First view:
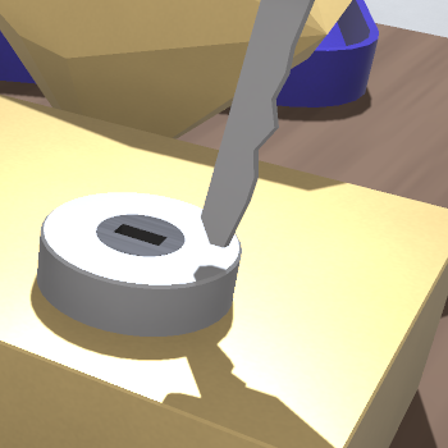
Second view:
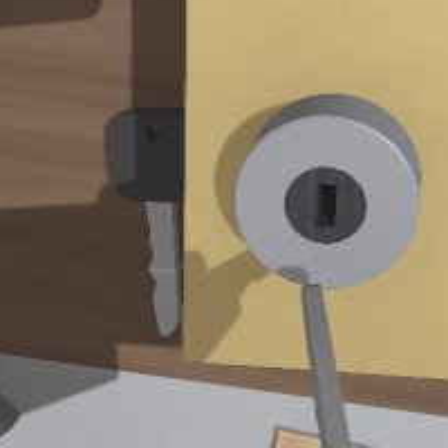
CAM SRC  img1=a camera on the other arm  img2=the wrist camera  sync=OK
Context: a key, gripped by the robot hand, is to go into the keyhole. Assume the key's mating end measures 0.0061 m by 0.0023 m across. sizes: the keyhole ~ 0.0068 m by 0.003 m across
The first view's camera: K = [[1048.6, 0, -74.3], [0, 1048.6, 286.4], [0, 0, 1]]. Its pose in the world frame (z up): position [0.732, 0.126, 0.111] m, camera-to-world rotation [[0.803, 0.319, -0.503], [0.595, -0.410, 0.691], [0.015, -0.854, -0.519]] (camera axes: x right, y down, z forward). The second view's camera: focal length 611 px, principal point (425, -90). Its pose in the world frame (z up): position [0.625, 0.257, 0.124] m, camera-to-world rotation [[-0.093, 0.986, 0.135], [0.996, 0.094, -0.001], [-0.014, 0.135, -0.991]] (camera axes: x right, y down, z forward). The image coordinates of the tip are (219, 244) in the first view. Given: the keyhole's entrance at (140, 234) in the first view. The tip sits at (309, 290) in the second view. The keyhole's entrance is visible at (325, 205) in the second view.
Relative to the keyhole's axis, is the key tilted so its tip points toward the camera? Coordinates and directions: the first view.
yes

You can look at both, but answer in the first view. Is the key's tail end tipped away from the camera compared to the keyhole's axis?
yes

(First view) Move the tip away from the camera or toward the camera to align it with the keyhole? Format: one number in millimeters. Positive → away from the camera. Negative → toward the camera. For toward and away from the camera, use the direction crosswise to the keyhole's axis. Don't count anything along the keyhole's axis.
5.0

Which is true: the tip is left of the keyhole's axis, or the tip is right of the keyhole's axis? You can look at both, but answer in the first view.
right

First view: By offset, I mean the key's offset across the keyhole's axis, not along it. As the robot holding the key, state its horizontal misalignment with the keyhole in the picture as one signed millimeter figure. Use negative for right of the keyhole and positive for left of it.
-10.4 mm

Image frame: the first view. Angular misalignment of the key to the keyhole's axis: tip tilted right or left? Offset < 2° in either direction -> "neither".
left
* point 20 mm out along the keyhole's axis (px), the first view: (159, 97)
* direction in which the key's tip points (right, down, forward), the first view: [-0.19, 0.94, 0.28]
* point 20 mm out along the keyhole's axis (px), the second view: (294, 314)
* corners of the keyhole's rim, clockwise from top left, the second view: (316, 183), (336, 184), (334, 227), (314, 226)
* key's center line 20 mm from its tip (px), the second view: (330, 421)
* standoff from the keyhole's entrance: 2.8 mm
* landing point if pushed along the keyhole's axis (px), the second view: (313, 276)
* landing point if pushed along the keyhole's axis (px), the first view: (215, 263)
